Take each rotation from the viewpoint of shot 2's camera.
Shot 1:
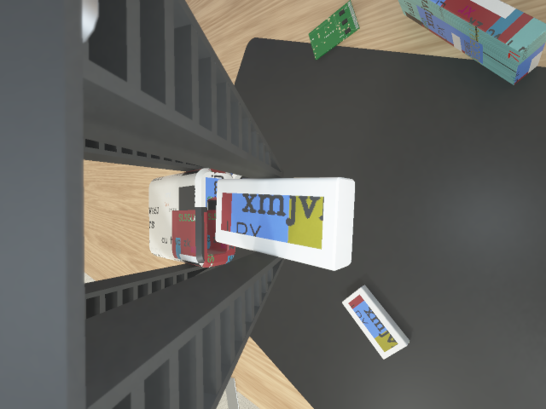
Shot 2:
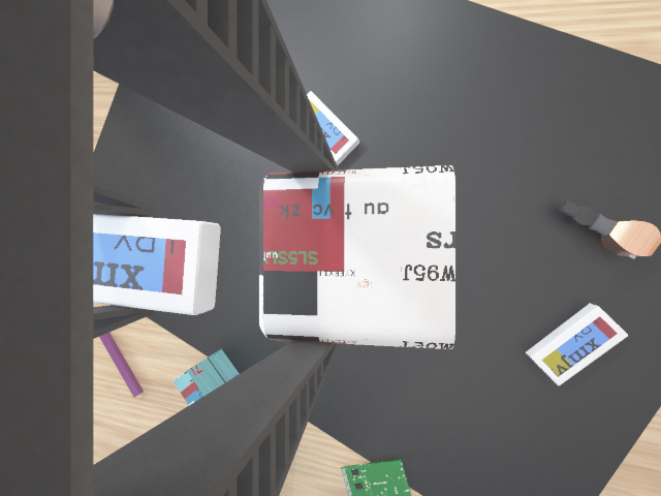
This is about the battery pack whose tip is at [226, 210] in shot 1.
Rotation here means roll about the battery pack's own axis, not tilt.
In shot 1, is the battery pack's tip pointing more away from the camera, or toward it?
away
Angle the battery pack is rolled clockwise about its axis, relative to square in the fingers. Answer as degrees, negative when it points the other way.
0
